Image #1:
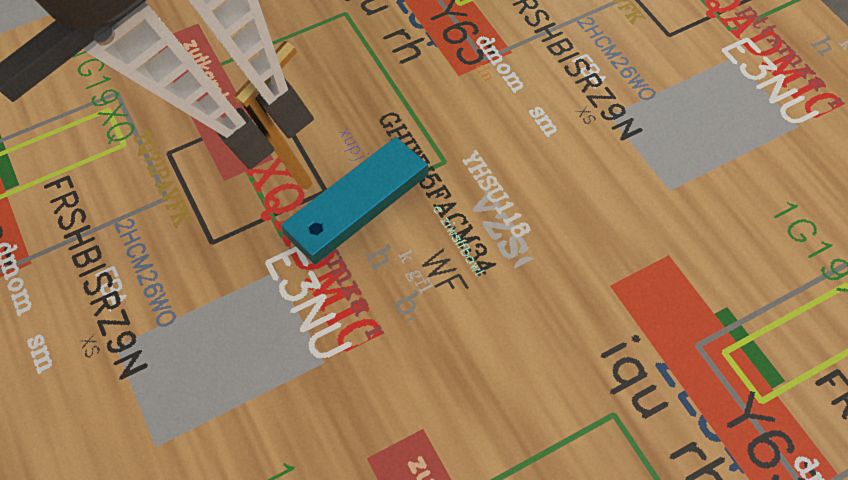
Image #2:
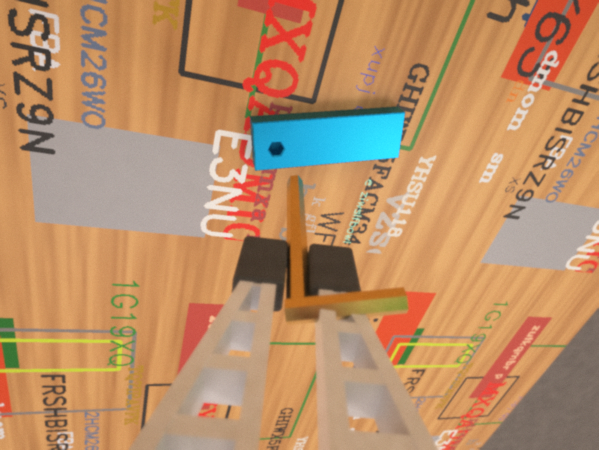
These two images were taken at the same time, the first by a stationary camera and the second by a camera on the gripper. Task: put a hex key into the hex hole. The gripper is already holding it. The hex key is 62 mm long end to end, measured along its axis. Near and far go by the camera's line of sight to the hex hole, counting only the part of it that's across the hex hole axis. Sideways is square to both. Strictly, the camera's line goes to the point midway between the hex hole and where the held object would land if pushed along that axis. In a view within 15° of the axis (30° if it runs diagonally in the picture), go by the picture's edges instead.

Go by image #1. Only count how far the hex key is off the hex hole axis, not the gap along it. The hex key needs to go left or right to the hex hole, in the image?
Left
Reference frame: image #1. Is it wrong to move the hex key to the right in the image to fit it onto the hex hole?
Yes
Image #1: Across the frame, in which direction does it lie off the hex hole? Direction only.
right
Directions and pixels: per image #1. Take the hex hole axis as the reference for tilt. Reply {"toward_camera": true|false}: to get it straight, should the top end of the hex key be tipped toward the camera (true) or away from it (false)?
{"toward_camera": false}
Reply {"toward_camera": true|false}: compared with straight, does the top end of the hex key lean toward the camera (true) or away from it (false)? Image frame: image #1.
{"toward_camera": true}
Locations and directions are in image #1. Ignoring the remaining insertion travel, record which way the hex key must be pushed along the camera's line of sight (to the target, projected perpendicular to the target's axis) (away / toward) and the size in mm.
Toward, 1 mm
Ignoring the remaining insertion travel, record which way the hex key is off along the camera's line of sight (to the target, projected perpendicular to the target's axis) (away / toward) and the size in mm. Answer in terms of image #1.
Away, 1 mm
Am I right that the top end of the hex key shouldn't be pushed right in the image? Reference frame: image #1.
No
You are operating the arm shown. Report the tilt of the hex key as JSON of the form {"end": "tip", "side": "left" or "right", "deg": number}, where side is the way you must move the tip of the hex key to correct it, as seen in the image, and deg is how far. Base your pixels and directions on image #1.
{"end": "tip", "side": "left", "deg": 10.8}
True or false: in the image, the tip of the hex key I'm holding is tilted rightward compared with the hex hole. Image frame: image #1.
True
